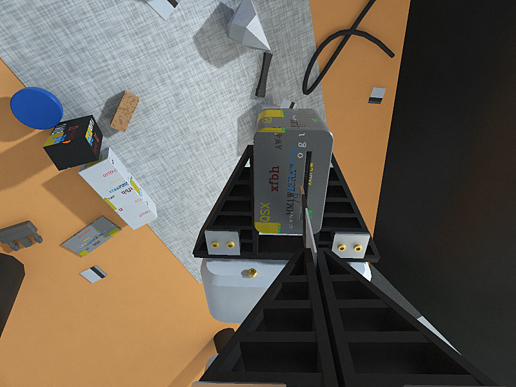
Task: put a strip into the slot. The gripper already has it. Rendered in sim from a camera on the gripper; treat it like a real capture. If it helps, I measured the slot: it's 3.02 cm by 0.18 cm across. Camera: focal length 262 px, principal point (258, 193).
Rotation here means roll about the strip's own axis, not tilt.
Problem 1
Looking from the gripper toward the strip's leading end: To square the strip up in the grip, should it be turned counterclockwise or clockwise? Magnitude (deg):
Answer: 3° clockwise
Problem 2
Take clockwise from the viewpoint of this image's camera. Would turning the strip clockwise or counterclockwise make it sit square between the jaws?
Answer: Clockwise
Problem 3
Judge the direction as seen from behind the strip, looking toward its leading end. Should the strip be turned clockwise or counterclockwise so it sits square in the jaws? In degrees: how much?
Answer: 3° clockwise
